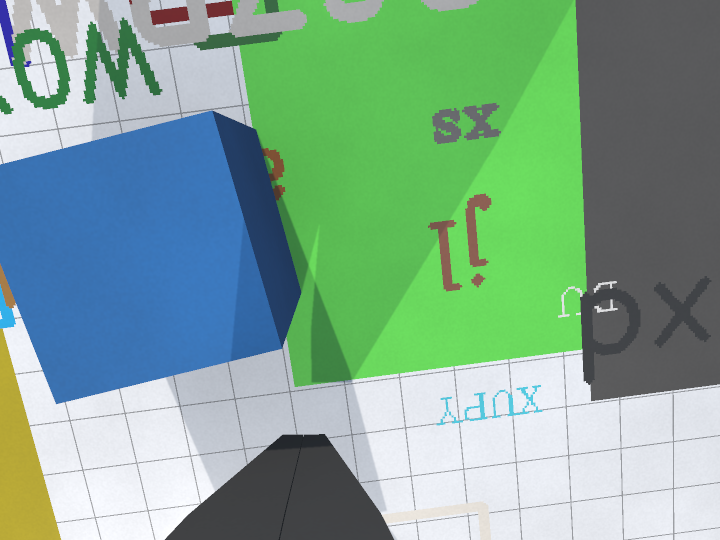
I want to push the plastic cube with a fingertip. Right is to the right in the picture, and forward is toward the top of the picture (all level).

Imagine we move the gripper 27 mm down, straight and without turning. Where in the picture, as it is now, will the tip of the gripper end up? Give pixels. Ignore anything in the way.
(311, 409)

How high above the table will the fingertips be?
-14 mm

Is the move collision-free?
No.
